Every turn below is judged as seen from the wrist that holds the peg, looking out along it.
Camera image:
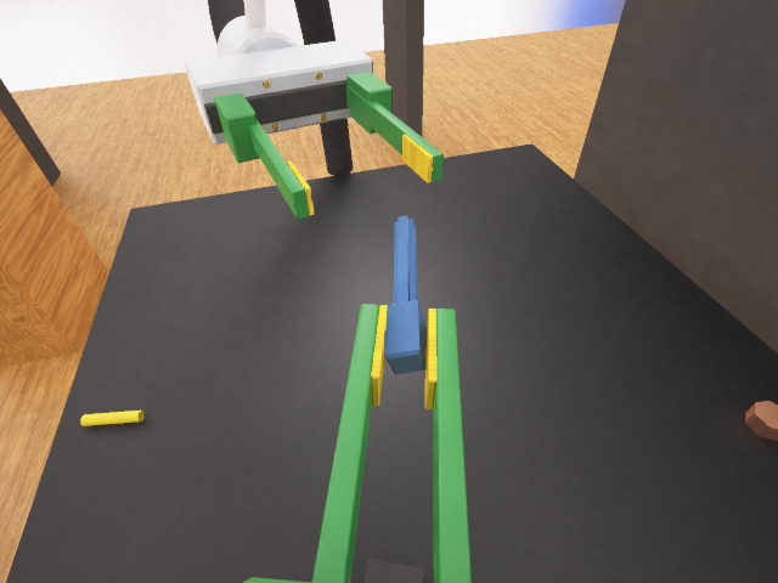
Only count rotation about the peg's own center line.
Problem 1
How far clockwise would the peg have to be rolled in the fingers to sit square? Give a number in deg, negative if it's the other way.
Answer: 17
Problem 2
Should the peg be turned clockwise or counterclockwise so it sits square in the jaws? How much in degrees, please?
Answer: Clockwise, 17°
